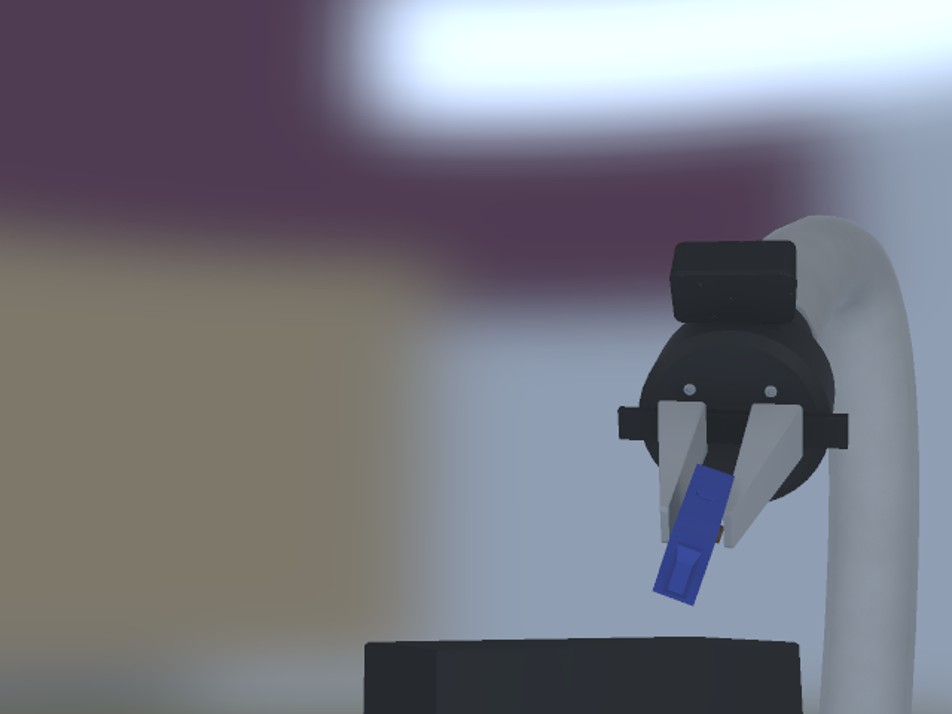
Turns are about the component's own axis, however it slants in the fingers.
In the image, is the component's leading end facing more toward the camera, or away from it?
Toward

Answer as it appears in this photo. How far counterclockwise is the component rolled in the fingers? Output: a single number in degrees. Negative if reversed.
-18

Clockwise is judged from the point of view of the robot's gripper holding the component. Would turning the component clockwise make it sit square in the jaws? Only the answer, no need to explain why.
Yes

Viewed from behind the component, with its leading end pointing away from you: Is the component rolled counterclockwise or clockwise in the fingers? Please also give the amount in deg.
18° counterclockwise
